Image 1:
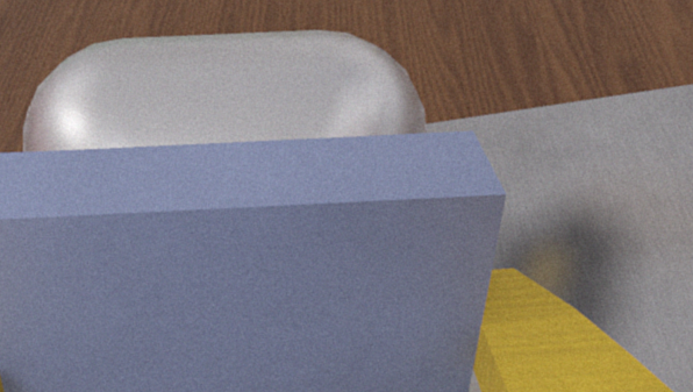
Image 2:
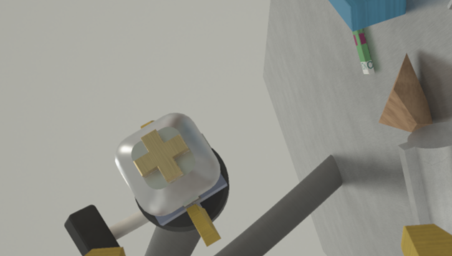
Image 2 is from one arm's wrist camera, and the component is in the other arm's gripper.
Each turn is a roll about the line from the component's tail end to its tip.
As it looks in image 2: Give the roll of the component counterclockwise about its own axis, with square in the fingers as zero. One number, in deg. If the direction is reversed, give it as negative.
2
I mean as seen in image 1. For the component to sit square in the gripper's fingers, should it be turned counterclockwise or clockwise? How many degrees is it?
counterclockwise, 2 deg
